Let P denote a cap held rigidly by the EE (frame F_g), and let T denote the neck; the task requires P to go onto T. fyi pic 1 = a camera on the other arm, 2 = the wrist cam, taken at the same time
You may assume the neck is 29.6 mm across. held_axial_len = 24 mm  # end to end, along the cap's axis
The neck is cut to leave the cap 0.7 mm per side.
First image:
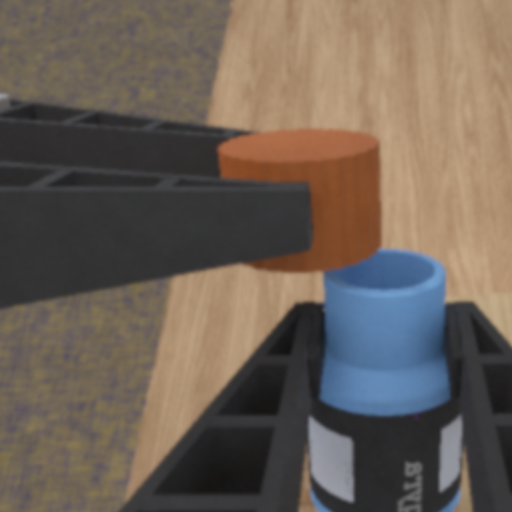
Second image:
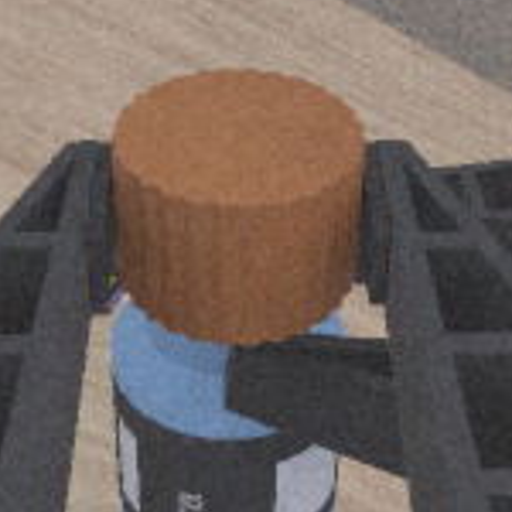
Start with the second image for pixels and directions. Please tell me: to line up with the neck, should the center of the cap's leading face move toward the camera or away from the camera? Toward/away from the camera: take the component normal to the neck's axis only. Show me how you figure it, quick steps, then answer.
The second image: leading end at (237, 264), neck at (229, 226)
The first image: leading end at (306, 245), neck at (384, 269)
Let g be the gap along the axis, d the offset away from the second image's camera, and s the offset to the right in the second image
s ≈ 1.2 mm
In the second image it looks -5.6 mm out along the axis: 0.8 g + 0.6 d = -5.6
In the first image it looks -18.3 mm across the axis (right is positive): 1.0 d - 0.02 s = -18.3
Solving: g = 6.7 mm, d = -18.3 mm
So: Away
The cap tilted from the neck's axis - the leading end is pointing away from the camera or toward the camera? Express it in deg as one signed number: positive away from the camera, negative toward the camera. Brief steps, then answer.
If it were straight, the cap would be seen about 51° from end-on
It's seen about 51° from end-on
Its tail end leans 51 - 51 = 0°
So: 0
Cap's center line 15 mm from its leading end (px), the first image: (302, 182)
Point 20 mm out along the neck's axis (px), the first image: (384, 188)
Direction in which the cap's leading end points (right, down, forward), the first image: [0.02, 0.91, 0.42]
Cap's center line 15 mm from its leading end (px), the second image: (238, 182)
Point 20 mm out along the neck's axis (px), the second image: (230, 124)
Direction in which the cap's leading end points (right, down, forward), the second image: [-0.01, 0.84, 0.54]
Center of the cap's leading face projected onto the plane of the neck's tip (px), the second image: (236, 298)
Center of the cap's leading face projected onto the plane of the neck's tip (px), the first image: (308, 271)
